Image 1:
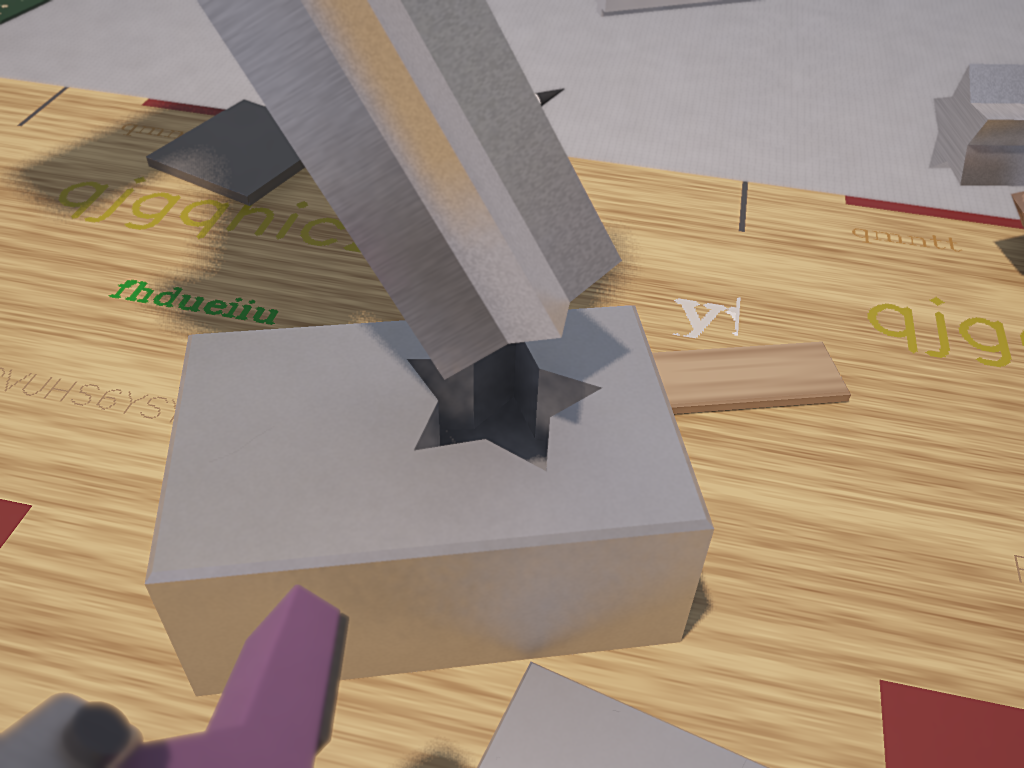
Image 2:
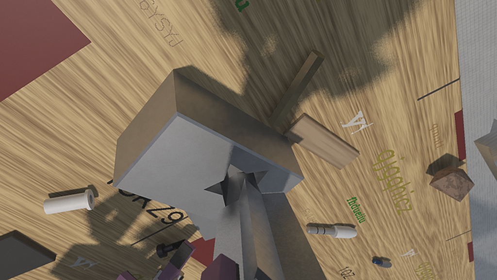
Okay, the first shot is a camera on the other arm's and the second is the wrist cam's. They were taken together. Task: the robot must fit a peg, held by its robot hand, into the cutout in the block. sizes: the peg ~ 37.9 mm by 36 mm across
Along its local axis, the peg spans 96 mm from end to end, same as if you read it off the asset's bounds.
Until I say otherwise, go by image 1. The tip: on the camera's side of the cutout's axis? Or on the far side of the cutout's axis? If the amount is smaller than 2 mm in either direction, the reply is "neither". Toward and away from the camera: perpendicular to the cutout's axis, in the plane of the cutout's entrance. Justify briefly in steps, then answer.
Image 1: tip at (523, 312), cutout at (497, 395)
Image 2: tip at (254, 211), cutout at (238, 186)
Let g be the gap along the axis, d the offset away from image 1's camera, and s the offset to the right in image 1
s ≈ 4.4 mm
In image 1 it looks 15.3 mm out along the axis: 0.7 g + 0.71 d - 0.01 s = 15.3
In image 2 it looks 15.5 mm out along the axis: 0.77 g - 0.33 d + 0.54 s = 15.5
Solving: g = 18.5 mm, d = 3.4 mm
Final answer: far side
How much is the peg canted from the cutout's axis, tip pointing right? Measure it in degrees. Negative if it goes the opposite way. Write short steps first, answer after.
Tip at (523, 312)
50 mm back along its center line: (373, 57)
If it were straight, that would be at (535, 44)
The difference has a component of 168.2 px left
At about 6.61 px/mm, that's 168.2 / 6.61 = 25.4 mm
Its tail end leans asin(25.4 / 50) = 31° that way, so its tip points right
Final answer: 31
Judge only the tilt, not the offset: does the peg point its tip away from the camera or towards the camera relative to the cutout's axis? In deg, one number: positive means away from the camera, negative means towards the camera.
-17
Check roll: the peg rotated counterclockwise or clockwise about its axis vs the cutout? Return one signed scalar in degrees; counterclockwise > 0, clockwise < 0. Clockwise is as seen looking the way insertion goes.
-1
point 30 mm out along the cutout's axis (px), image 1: (499, 271)
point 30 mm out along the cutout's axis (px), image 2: (248, 229)
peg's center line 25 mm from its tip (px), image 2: (257, 229)
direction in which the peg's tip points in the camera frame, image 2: [-0.05, -0.15, 0.99]
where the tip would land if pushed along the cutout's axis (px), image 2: (247, 186)
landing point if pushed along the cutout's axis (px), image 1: (520, 384)
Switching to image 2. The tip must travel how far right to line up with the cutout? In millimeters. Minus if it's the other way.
-5.1
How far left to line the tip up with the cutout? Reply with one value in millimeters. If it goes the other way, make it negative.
5.1
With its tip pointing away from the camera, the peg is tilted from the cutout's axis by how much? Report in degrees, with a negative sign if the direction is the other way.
35
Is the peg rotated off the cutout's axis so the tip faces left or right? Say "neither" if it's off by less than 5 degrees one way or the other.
neither
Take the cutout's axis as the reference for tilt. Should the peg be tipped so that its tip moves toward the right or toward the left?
Its tip should move toward the left.
